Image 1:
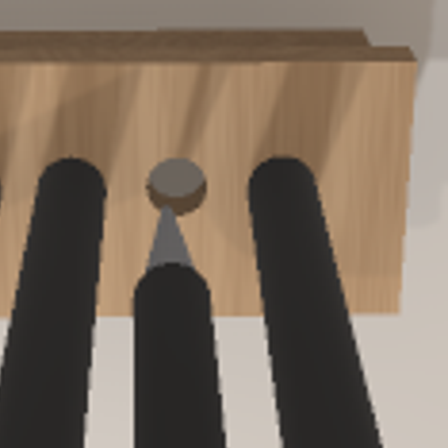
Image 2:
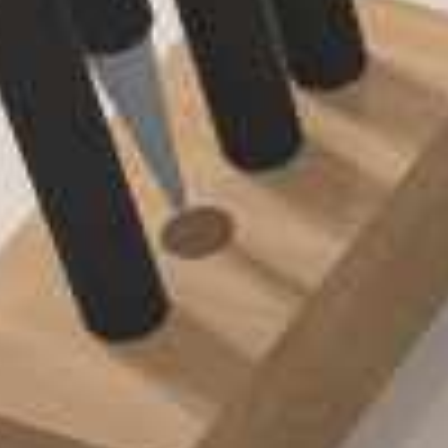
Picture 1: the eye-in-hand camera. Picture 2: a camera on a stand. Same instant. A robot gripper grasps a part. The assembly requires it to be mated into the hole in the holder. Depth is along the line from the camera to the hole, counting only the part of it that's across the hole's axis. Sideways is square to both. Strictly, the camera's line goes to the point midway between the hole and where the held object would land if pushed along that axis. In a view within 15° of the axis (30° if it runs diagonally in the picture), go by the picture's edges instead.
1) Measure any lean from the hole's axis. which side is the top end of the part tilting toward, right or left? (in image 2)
left
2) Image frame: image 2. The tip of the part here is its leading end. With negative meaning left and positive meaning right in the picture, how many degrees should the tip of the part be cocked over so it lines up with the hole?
-2°
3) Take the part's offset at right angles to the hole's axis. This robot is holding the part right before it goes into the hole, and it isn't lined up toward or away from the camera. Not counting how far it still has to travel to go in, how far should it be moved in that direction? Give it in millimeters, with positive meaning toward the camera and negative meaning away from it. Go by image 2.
+2.5 mm
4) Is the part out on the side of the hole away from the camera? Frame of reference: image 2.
Yes
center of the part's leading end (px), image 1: [166, 211]
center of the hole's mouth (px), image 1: [176, 187]
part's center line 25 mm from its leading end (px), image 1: [172, 302]
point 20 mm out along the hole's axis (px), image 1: [178, 250]
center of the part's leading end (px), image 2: [180, 206]
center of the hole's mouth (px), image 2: [197, 232]
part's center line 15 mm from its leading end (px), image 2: [137, 95]
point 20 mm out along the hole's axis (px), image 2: [149, 83]
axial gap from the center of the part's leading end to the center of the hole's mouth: 1.6 mm
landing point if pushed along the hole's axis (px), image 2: [183, 218]
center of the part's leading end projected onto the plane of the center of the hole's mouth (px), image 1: [166, 206]
